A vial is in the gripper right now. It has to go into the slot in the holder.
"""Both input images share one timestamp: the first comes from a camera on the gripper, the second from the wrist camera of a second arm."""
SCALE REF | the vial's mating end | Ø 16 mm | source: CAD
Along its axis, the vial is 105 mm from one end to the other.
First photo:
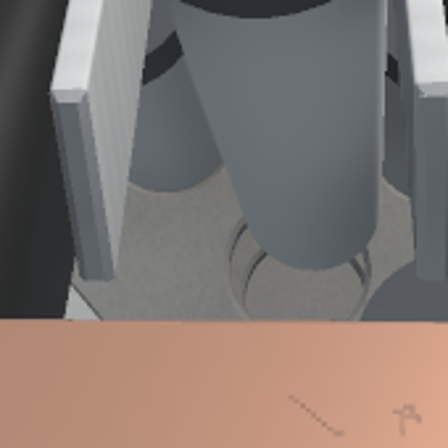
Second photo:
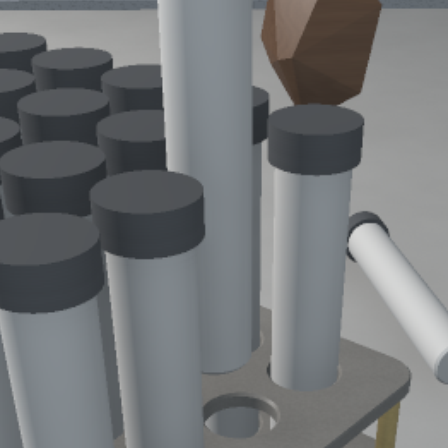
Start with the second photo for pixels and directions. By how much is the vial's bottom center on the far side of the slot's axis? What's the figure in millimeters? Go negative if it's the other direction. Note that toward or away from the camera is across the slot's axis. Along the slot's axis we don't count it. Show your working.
Bottom at [214, 357], slot at [240, 414]
Gap along the axis ≈ 13.9 mm
Pushed straight in, it lands at [216, 410]
Its miss has a component of 4.7 px to the far side
Scale that way ≈ 2.52 px/mm
Offset = 4.7 / 2.52 = 1.9 mm
Final answer: +1.9
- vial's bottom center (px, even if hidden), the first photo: [311, 201]
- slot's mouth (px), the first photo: [296, 267]
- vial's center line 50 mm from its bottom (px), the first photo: [292, 83]
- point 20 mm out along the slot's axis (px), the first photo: [288, 237]
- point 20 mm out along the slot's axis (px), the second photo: [239, 336]
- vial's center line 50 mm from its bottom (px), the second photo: [208, 117]
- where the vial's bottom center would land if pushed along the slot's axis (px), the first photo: [315, 225]
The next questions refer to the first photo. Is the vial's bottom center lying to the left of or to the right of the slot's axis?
right
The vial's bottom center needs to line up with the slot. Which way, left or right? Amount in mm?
left, 2.6 mm
